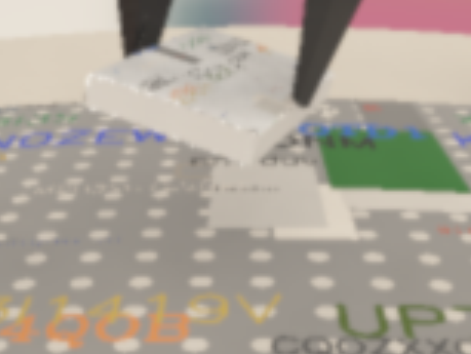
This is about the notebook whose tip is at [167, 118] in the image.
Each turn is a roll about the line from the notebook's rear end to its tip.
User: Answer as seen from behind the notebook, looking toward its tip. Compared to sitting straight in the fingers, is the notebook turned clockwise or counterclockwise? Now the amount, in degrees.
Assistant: 16 degrees counterclockwise
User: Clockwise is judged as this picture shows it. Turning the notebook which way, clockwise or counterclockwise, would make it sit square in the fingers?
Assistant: counterclockwise
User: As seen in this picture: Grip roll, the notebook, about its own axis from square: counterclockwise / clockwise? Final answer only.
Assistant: clockwise
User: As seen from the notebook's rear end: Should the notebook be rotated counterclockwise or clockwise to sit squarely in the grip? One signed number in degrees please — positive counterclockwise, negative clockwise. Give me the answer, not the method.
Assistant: -16
